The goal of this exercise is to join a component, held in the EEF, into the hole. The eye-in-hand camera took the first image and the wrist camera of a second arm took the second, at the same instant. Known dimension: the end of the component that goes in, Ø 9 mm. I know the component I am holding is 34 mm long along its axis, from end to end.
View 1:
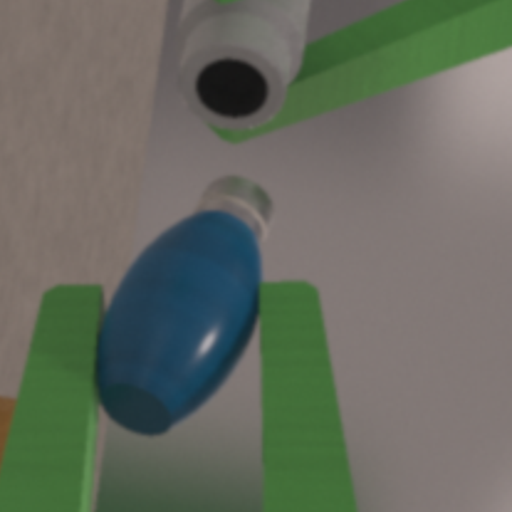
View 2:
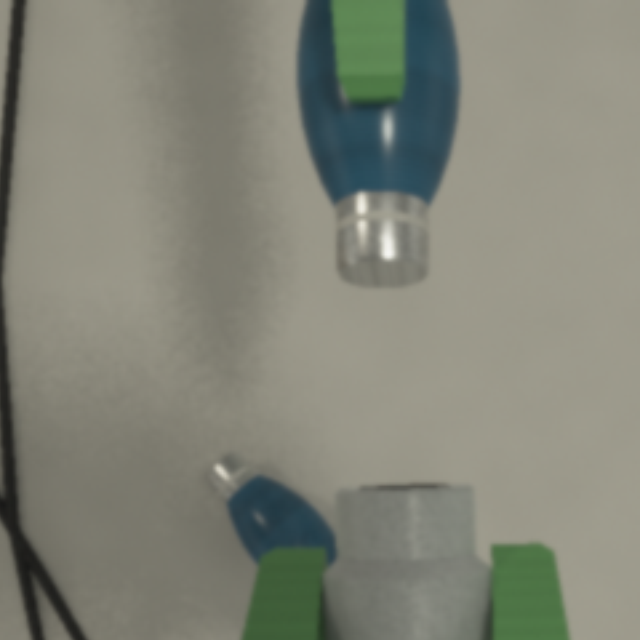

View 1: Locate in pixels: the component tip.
(240, 203)

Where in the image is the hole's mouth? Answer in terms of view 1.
(231, 88)

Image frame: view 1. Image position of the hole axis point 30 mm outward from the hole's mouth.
(202, 249)

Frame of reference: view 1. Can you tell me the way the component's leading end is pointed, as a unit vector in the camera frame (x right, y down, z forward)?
[0.34, -0.71, 0.62]

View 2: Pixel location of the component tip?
(383, 274)

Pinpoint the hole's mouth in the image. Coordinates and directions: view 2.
(404, 486)

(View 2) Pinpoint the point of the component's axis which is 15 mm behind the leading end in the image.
(379, 123)

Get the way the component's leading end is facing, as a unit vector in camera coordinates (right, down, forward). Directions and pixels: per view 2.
[0.03, 1.00, -0.07]

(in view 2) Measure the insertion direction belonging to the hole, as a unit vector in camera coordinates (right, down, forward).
[0.03, 0.99, 0.15]

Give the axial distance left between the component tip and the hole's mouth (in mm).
20.6 mm

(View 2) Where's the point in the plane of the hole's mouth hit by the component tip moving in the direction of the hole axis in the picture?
(391, 488)

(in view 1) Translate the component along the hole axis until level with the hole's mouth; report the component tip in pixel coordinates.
(257, 97)

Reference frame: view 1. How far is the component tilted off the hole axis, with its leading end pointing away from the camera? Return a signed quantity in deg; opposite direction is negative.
-1.8

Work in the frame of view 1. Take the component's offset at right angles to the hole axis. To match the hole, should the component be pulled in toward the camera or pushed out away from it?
Pulled in

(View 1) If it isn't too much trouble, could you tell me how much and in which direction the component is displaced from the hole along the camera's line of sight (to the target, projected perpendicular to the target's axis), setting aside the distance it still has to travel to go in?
0.7 mm away from the camera

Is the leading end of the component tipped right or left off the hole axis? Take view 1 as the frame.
Right

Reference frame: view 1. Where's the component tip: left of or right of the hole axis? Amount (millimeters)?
Right, 3.5 mm
